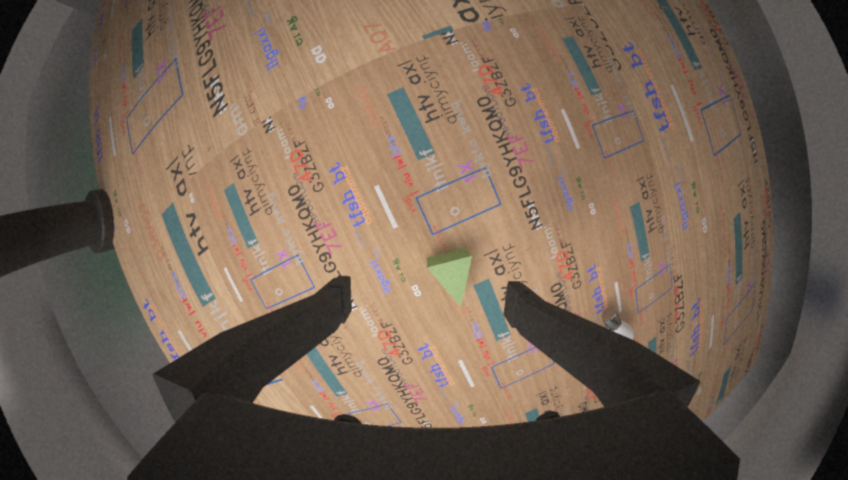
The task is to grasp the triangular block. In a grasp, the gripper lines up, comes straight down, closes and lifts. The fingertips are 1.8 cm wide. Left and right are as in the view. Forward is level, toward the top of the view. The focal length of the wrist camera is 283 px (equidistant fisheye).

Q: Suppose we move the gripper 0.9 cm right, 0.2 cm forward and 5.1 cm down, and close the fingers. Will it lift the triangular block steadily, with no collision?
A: Yes

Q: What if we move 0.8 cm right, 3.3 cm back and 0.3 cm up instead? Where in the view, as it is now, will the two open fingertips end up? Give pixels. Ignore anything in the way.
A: (368, 349) and (513, 350)

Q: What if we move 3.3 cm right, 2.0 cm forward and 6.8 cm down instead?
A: (413, 237) and (522, 241)

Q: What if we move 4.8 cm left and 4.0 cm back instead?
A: (286, 347) and (420, 360)

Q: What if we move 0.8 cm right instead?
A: (365, 294) and (518, 297)
